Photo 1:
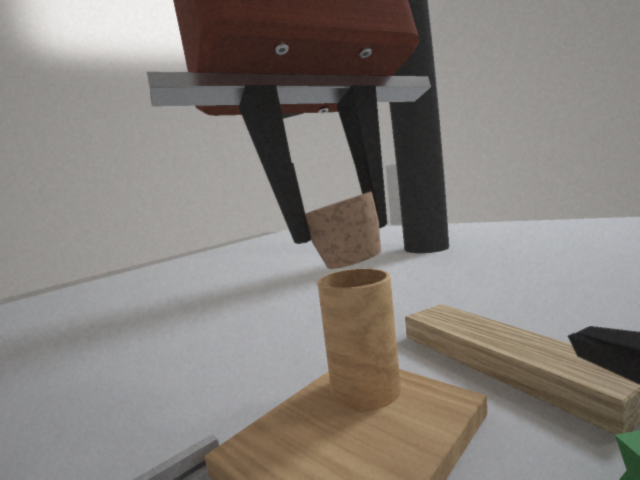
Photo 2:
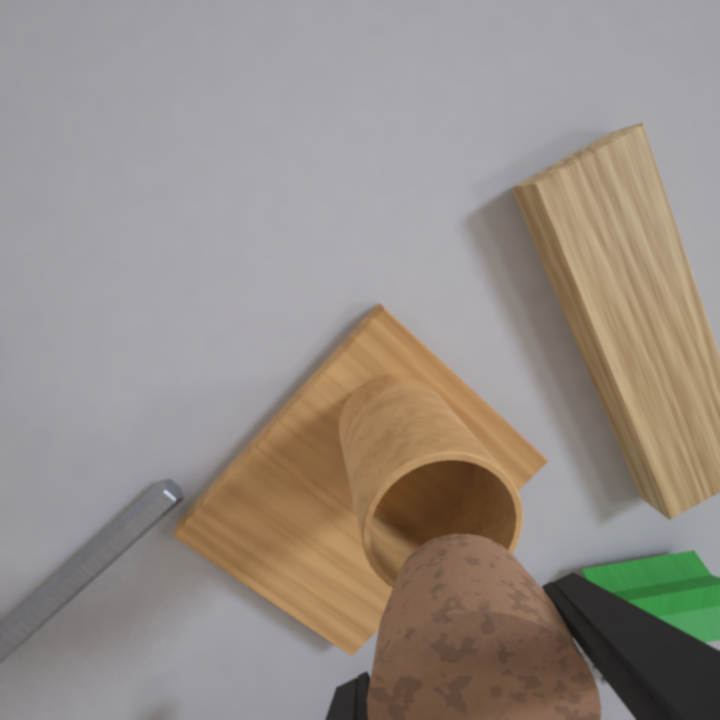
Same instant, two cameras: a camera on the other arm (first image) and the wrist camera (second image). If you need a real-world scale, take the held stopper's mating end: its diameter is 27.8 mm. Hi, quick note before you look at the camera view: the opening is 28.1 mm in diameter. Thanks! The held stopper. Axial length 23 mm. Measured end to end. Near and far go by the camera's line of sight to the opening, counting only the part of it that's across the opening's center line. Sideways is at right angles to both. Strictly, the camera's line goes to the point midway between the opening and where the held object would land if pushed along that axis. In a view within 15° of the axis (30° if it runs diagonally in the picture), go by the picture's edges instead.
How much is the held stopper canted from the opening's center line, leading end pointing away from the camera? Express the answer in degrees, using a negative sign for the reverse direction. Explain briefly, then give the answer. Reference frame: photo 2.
Leading end at x=461, y=593
20 mm back along its center line: x=478, y=690
If it were straight, that would be at x=507, y=695
The difference has a component of 13.9 px toward the camera
At about 5.72 px/mm, that's 13.9 / 5.72 = 2.4 mm
Its tail end leans asin(2.4 / 20) = 7° that way, so its leading end points away from the camera
Answer: 7
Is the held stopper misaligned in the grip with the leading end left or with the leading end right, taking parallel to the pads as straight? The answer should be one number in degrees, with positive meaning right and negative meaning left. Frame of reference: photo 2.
9
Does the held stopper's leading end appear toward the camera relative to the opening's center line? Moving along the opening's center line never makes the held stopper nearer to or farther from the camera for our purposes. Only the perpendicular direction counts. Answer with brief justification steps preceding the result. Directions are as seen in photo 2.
Photo 2: leading end at x=461, y=593, opening at x=444, y=529
Photo 1: leading end at x=353, y=258, opening at x=353, y=277
Let g be the gap along the axis, d the offset away from photo 2's camera, and s the offset to the right in photo 2
s ≈ -2.1 mm
In photo 2 it looks 10.6 mm out along the axis: 0.59 g + 0.81 d + 0.01 s = 10.6
In photo 1 it looks 7.5 mm out along the axis: 0.96 g - 0.23 d + 0.12 s = 7.5
Solving: g = 9.5 mm, d = 6.2 mm
Answer: no
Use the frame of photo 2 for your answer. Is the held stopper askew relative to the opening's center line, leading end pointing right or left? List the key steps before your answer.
Leading end at x=461, y=593
20 mm back along its center line: x=478, y=690
If it were straight, that would be at x=507, y=695
The difference has a component of 24.6 px left
At about 7.42 px/mm, that's 24.6 / 7.42 = 3.3 mm
Its tail end leans asin(3.3 / 20) = 9° that way, so its leading end points right
Answer: right
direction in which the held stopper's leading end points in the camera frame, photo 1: [0.32, 0.94, 0.10]
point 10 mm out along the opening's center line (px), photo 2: x=460, y=562
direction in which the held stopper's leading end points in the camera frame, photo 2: [0.08, -0.21, 0.97]
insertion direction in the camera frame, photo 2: [-0.12, -0.25, 0.96]
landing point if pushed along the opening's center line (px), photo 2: x=446, y=559
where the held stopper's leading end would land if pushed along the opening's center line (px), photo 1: x=356, y=281
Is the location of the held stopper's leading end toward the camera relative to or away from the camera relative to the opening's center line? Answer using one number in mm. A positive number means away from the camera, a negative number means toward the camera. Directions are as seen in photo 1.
-6.5
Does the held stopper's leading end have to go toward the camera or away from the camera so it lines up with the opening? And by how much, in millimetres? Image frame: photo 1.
away, 6.5 mm
